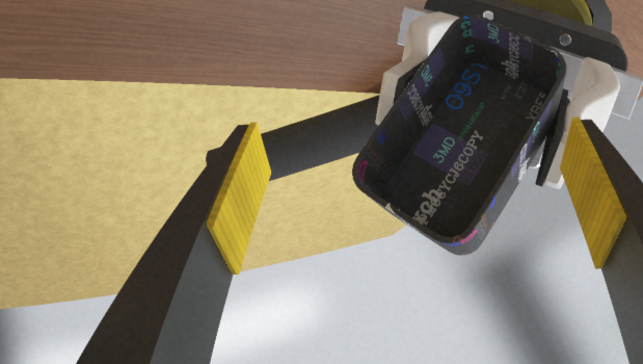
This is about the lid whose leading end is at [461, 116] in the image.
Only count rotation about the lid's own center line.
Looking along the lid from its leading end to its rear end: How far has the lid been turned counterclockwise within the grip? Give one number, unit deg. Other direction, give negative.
-11
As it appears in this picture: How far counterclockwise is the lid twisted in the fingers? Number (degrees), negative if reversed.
-11
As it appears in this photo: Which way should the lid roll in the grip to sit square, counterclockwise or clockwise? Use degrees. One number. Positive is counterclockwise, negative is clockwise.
11
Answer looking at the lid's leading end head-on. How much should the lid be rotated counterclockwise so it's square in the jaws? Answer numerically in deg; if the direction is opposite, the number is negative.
11
